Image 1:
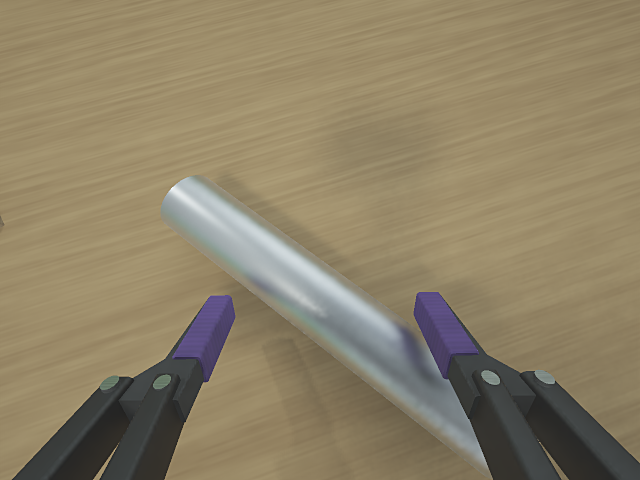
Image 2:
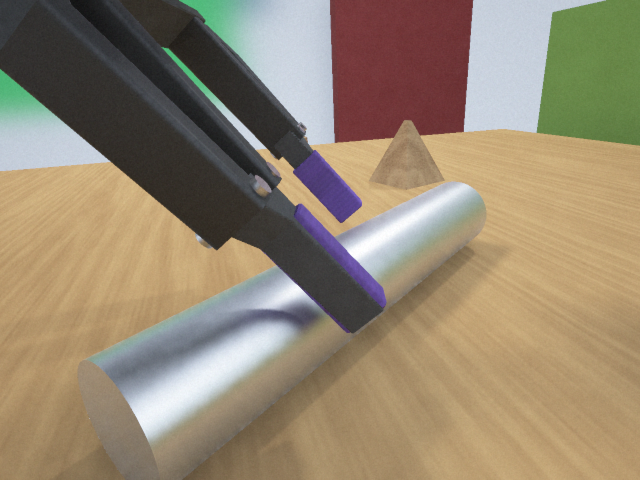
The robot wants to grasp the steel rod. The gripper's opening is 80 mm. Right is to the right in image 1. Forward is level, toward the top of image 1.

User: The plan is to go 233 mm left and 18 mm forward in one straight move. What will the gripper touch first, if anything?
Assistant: The steel rod
